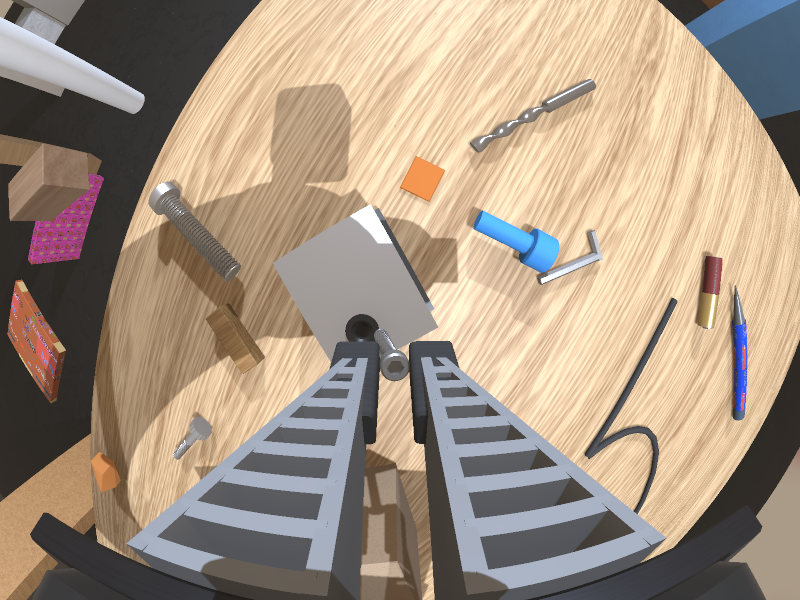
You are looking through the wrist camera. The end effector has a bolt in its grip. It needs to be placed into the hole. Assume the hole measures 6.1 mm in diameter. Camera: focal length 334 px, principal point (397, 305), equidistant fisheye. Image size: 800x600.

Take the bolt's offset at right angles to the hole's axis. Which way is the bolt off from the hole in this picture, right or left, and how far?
Right, 6.7 mm
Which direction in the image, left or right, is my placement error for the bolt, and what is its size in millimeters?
Right, 6.7 mm
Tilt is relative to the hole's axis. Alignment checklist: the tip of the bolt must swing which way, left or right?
right
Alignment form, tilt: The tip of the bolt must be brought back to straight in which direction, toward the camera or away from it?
The tip must be brought back 2° toward the camera.
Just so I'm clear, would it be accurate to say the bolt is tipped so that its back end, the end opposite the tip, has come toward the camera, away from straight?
Yes
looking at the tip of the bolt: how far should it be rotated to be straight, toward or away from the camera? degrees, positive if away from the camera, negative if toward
-2°
